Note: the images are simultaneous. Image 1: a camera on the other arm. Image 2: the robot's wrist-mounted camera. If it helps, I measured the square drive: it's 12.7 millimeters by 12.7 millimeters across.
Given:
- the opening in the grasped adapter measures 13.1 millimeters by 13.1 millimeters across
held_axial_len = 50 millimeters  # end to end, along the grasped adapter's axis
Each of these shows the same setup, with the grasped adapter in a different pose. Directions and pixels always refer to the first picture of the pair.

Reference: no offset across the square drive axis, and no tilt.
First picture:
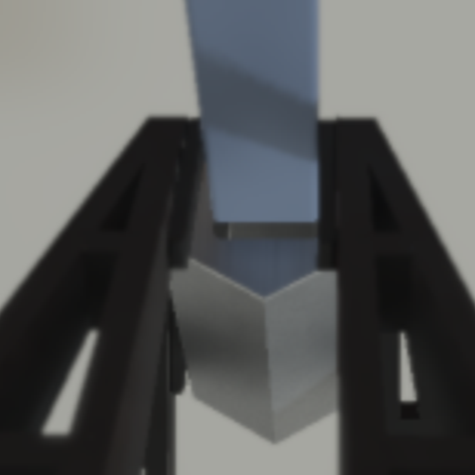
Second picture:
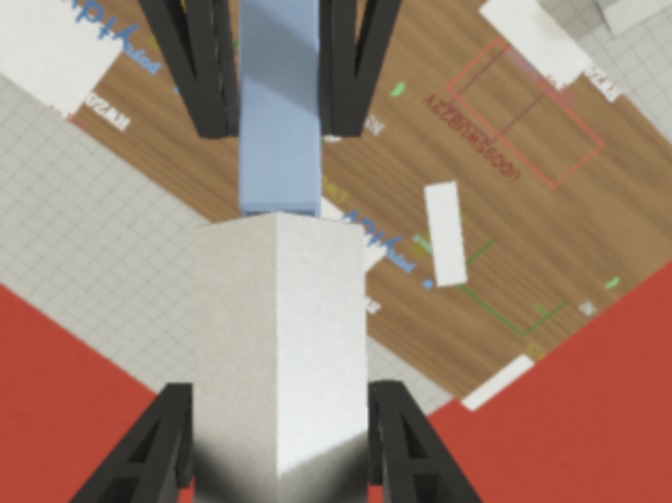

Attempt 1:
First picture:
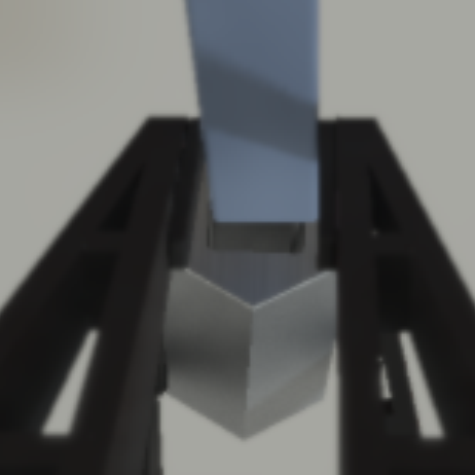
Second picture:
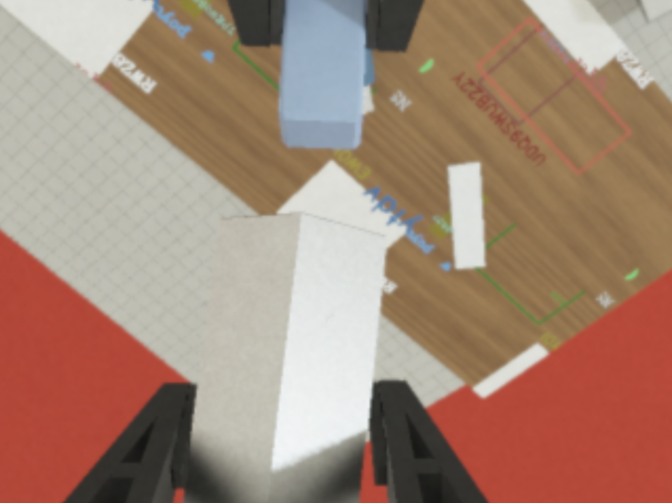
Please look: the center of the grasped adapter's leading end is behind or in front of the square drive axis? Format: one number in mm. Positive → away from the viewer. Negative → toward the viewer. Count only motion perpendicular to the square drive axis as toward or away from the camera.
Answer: 5.0
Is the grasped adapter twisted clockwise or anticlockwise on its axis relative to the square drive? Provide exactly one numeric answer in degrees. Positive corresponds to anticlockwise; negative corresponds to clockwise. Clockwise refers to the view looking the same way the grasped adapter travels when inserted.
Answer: 0
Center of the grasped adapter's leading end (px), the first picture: [257, 209]
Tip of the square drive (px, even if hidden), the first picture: [266, 181]

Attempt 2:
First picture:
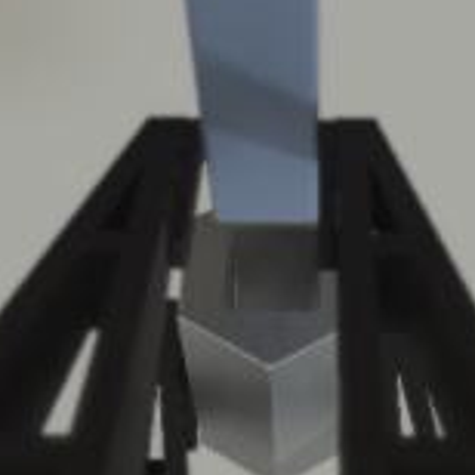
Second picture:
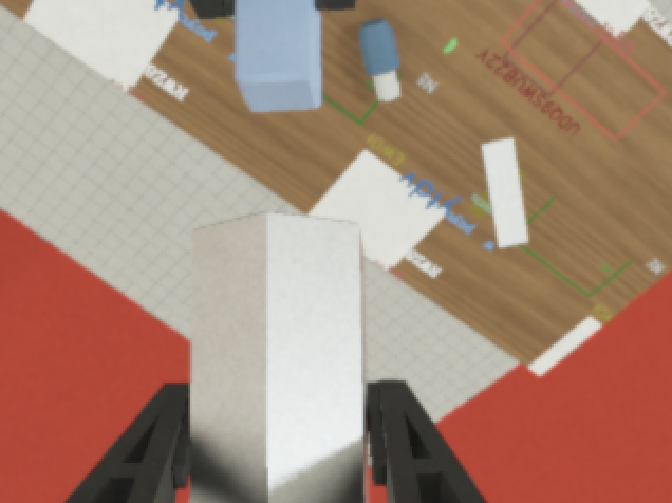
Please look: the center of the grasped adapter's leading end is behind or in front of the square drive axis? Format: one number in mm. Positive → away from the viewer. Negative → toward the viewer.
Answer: 0.1
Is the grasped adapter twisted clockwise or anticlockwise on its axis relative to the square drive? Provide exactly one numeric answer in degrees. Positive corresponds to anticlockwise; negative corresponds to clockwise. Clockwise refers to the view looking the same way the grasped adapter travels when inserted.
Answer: 0
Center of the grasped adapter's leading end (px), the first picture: [272, 268]
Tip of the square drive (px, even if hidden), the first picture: [266, 181]

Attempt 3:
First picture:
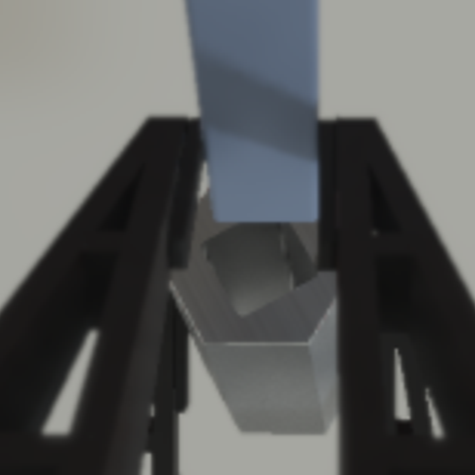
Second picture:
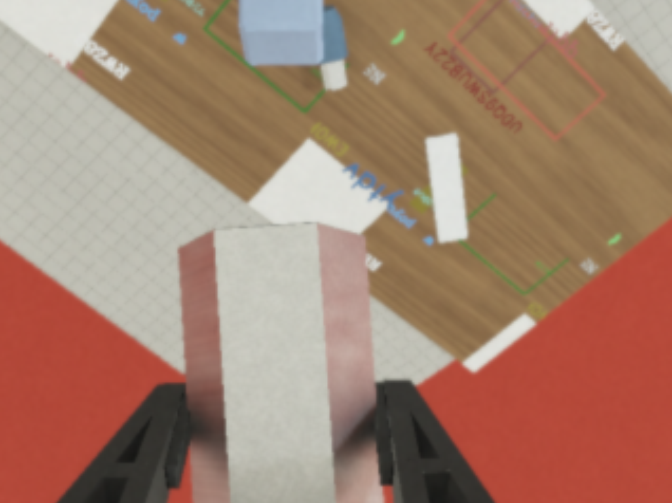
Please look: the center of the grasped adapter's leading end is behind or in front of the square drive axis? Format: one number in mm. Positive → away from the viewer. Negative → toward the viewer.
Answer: 4.8
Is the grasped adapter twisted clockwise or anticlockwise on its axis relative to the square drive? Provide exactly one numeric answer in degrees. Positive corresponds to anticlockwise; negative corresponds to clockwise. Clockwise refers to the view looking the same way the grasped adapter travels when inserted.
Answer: -29
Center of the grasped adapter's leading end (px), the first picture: [259, 259]
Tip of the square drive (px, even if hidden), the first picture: [266, 181]

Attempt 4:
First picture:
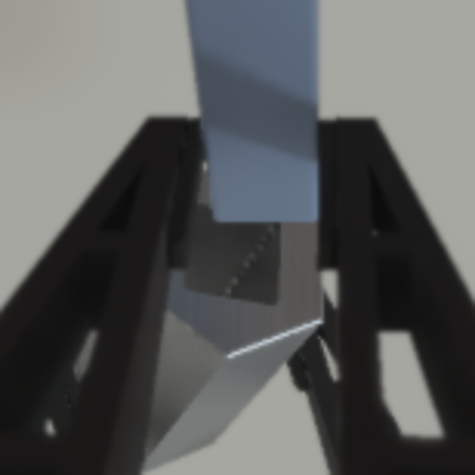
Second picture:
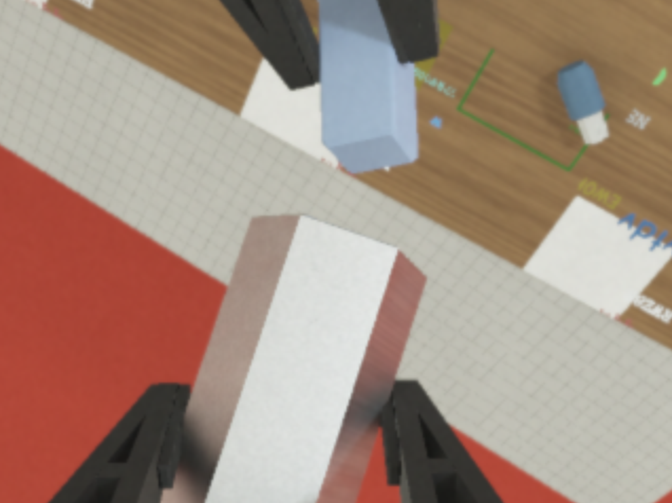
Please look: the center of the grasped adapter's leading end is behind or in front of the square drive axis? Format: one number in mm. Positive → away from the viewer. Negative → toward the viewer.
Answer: -1.4
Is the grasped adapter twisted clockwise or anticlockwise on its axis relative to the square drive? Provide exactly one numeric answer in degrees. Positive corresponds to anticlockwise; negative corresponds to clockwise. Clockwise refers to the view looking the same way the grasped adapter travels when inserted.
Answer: 1
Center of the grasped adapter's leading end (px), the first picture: [233, 253]
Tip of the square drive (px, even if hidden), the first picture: [266, 181]
